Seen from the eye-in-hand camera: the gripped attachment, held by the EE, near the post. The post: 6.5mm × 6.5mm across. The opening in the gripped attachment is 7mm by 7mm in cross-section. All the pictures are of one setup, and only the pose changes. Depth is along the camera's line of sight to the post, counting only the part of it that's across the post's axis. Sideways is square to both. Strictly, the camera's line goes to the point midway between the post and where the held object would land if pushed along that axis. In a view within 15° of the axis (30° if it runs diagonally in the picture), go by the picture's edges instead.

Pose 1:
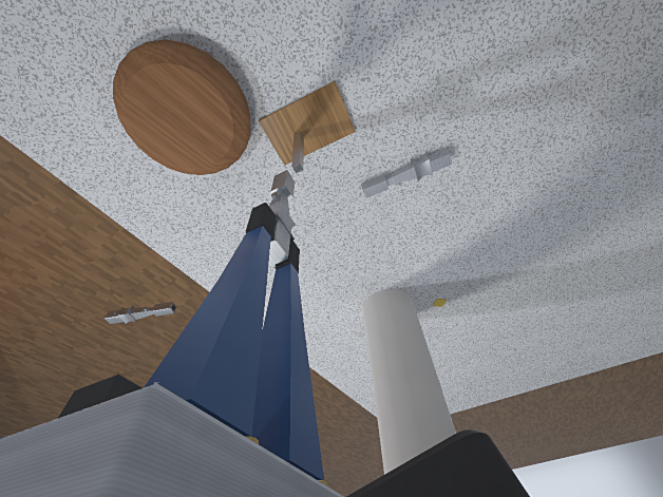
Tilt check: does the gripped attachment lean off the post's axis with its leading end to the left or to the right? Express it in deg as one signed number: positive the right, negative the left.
1
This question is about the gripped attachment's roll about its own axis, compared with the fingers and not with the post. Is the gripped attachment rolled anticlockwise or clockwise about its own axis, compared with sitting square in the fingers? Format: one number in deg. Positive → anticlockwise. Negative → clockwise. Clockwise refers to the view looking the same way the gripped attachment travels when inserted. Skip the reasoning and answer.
0
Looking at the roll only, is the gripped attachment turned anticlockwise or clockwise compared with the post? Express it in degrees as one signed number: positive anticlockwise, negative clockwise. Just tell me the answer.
1
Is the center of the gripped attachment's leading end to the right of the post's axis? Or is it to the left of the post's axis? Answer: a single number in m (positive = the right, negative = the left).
-0.009
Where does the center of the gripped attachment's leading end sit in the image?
(284, 179)
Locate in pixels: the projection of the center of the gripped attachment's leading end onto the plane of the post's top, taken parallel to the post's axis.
(285, 175)
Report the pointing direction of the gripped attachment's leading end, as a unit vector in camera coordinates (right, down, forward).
[-0.06, -0.61, 0.79]

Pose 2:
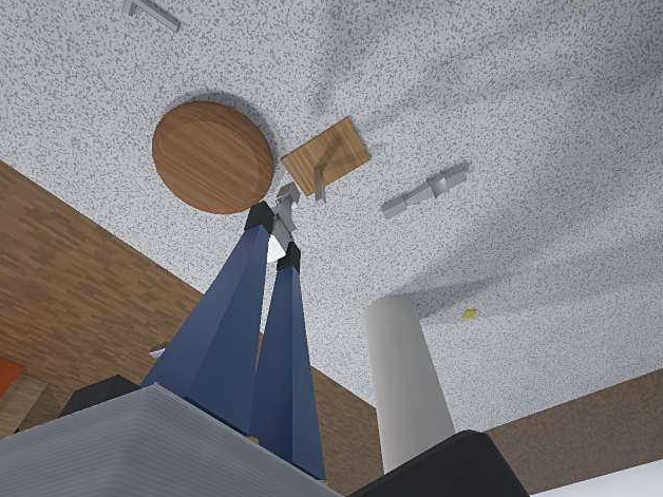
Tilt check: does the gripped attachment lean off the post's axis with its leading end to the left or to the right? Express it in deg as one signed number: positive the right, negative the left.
5
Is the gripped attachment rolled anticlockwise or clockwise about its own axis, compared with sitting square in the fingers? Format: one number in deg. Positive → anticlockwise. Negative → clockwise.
0
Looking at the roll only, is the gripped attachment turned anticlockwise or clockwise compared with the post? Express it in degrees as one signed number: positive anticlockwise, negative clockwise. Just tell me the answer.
-5
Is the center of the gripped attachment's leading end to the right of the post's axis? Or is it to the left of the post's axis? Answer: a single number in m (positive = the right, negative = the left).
-0.023
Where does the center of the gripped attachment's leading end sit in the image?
(290, 190)
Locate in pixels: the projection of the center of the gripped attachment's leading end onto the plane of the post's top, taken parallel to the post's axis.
(290, 187)
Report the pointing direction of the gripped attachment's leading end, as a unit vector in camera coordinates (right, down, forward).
[0.00, -0.50, 0.87]

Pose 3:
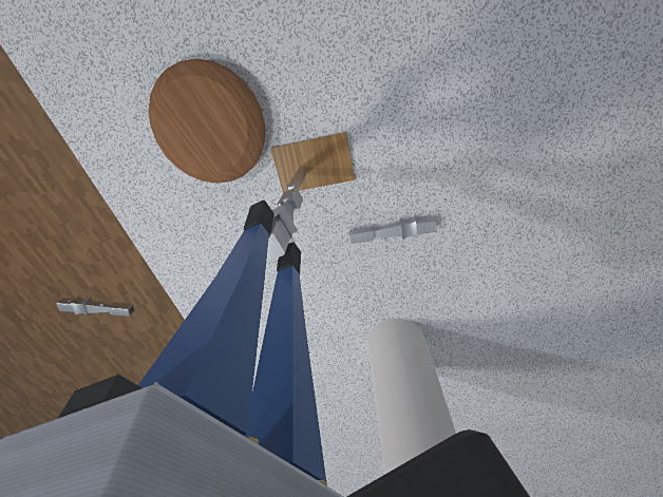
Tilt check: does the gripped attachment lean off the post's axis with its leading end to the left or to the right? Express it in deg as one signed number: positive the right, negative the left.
-1
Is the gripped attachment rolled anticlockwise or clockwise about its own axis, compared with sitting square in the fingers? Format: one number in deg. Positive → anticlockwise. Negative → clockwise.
0
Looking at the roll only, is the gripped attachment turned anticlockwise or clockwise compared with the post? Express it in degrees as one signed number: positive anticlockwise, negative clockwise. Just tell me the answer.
14
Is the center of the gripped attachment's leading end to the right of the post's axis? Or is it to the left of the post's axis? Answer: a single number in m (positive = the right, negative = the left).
0.003
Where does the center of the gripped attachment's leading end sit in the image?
(293, 196)
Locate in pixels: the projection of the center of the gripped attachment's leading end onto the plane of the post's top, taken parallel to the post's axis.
(296, 191)
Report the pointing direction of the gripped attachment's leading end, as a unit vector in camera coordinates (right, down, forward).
[0.02, -0.45, 0.89]

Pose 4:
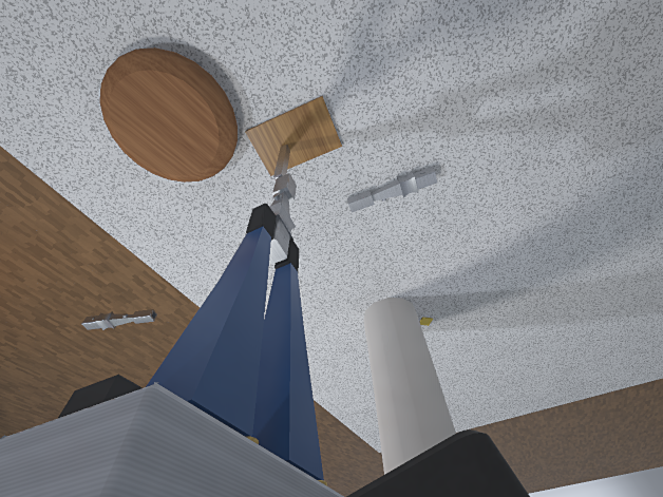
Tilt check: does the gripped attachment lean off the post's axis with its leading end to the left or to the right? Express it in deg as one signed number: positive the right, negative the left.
2
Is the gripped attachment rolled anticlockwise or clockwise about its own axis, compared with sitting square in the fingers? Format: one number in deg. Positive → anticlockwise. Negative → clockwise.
-3
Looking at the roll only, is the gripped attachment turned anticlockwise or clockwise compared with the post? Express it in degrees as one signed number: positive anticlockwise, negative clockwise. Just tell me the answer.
0
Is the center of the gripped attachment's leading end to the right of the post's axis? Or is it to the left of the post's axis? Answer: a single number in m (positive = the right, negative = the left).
0.005
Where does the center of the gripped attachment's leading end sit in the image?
(286, 182)
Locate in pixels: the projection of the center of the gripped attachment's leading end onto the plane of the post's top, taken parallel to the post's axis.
(286, 181)
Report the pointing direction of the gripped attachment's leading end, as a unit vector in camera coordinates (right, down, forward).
[-0.04, -0.58, 0.81]

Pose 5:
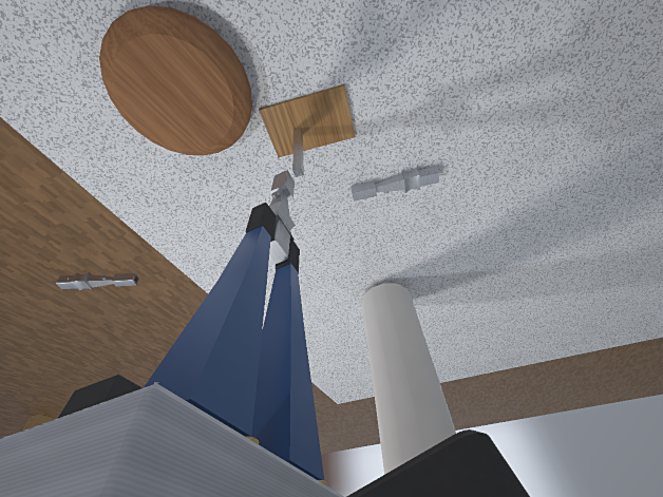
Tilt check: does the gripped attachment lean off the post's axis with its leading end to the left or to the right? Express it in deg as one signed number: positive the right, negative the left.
3
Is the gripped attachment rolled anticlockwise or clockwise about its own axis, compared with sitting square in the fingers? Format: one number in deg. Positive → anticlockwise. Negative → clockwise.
-2
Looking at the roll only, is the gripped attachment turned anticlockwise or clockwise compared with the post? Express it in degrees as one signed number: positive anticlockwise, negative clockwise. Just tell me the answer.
9
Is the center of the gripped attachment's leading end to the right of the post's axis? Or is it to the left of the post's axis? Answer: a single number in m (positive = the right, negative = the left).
-0.010
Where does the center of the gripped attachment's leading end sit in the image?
(284, 179)
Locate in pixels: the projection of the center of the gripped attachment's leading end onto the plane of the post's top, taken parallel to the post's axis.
(284, 177)
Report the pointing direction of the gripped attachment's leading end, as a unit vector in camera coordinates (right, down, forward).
[-0.06, -0.61, 0.79]

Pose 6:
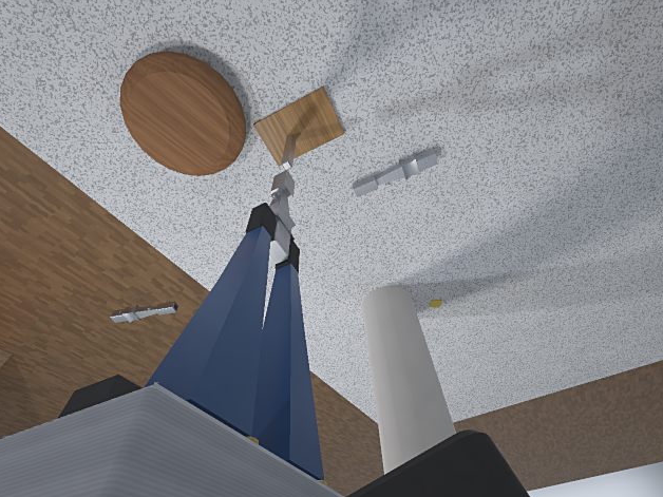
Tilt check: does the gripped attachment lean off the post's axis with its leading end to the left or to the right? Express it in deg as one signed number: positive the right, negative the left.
0
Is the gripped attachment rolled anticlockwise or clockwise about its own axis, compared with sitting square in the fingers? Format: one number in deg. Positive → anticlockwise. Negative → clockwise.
0
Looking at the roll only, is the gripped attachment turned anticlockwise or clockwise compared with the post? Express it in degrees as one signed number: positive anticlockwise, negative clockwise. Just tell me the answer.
0
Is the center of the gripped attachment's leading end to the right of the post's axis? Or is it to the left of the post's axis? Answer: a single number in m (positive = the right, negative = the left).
0.000
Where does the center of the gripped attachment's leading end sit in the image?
(284, 179)
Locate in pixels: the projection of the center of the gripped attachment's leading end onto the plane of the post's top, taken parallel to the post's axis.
(286, 165)
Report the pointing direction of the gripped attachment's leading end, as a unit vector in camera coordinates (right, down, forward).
[-0.06, -0.61, 0.79]

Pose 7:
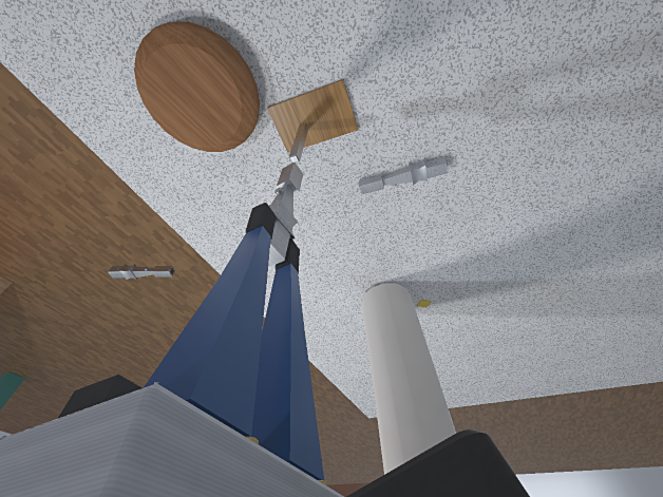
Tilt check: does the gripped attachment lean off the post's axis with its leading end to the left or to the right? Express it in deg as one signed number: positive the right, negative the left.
0
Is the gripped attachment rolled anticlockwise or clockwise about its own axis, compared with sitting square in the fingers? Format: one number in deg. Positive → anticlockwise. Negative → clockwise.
5
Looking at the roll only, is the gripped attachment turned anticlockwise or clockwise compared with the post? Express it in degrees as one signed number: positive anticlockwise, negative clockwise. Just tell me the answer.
11
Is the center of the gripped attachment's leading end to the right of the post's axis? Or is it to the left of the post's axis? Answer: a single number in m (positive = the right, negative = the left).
0.001
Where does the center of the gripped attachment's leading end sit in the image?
(292, 171)
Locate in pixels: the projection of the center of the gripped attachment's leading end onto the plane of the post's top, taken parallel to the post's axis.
(297, 154)
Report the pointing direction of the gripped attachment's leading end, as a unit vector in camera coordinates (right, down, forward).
[0.04, -0.68, 0.73]

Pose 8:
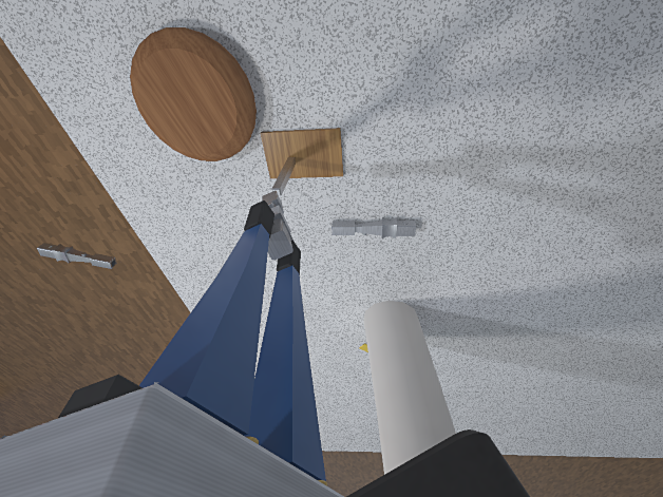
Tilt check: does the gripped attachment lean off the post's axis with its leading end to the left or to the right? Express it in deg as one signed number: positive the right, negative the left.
-8
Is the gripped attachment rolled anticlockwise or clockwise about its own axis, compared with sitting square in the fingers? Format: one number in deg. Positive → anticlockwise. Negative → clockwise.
-8
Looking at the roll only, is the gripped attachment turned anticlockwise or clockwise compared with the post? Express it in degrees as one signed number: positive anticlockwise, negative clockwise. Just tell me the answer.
15
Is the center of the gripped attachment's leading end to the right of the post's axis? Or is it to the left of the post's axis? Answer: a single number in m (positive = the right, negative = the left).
-0.001
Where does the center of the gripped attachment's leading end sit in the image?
(272, 199)
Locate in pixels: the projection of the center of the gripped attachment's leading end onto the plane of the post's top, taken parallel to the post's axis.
(276, 190)
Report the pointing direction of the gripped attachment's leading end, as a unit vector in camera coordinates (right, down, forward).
[-0.21, -0.41, 0.89]
